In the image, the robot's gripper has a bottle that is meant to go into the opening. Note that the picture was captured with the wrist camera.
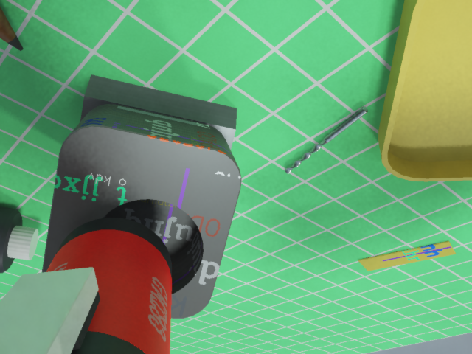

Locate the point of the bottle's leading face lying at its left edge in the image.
(62, 260)

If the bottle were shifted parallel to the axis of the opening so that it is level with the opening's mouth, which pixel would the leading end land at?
(117, 256)

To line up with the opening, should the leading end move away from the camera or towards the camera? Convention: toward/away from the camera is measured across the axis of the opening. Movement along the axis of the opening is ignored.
Towards

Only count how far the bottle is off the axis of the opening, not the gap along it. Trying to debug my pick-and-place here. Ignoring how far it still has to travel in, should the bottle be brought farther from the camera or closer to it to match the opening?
Closer

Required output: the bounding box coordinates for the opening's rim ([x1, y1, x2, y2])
[89, 199, 203, 299]

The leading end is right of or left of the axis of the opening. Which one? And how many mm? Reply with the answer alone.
Left, 10.3 mm

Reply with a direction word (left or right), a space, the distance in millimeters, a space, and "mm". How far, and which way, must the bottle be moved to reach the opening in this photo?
right 10.3 mm

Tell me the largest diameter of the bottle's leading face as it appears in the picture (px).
104 px

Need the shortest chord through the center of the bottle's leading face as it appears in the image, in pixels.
89 px

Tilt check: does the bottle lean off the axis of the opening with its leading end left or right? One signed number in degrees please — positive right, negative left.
1

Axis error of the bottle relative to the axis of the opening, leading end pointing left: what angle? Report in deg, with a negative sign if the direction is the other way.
-1

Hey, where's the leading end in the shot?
(114, 267)

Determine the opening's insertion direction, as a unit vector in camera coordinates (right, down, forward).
[-0.14, -0.32, 0.94]

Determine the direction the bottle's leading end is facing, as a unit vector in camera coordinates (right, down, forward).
[-0.12, -0.32, 0.94]

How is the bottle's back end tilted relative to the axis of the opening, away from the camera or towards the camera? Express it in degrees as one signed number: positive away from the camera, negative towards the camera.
1

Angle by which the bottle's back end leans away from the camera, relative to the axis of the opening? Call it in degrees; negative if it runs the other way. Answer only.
1

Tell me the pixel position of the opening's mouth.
(147, 251)

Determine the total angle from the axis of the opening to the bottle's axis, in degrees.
1 deg
